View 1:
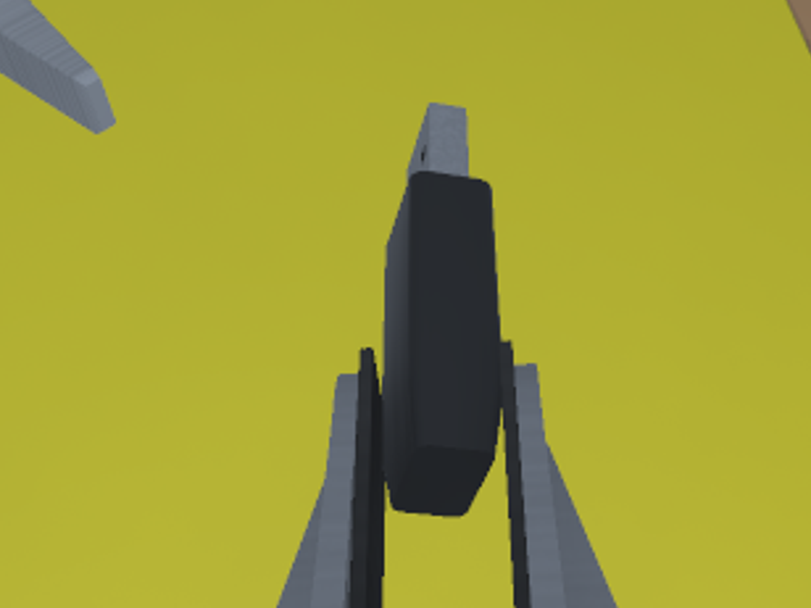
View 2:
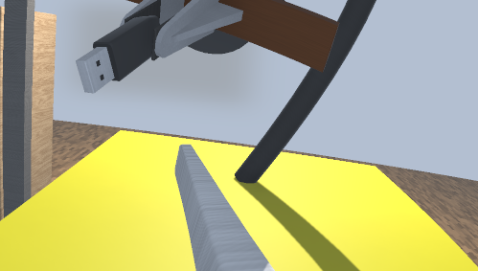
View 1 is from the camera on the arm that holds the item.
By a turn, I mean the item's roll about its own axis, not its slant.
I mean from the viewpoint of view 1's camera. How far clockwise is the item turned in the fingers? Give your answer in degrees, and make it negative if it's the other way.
18
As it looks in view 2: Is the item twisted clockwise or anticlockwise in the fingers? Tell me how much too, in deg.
18° anticlockwise
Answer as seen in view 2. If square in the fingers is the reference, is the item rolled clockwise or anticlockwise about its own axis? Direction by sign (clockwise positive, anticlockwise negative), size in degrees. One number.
-18
